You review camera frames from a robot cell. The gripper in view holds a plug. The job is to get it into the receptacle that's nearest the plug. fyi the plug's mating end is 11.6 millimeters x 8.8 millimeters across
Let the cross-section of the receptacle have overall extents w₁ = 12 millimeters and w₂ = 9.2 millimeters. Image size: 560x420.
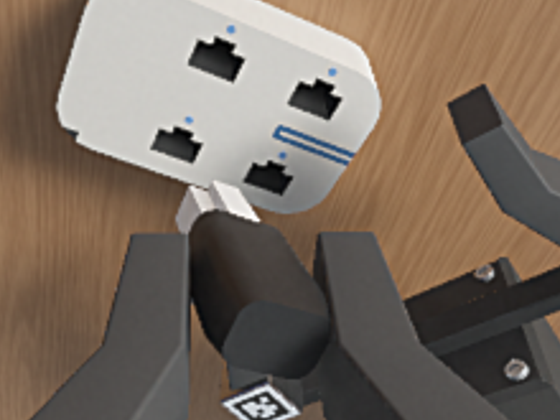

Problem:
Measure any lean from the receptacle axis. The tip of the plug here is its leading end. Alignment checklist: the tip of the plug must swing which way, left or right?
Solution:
right
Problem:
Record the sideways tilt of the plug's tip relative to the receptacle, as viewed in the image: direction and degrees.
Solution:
Left, 12°
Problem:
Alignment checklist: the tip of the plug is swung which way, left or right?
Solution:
left
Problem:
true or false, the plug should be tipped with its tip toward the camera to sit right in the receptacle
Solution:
true
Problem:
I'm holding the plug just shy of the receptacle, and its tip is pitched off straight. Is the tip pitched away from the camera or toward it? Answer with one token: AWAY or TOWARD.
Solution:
AWAY
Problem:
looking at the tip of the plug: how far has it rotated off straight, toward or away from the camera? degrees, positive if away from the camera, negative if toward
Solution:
+15°
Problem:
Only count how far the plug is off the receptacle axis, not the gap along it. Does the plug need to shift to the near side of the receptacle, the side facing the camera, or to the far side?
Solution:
near
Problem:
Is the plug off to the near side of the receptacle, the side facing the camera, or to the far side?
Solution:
far
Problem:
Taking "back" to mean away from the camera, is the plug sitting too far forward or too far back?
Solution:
too far back
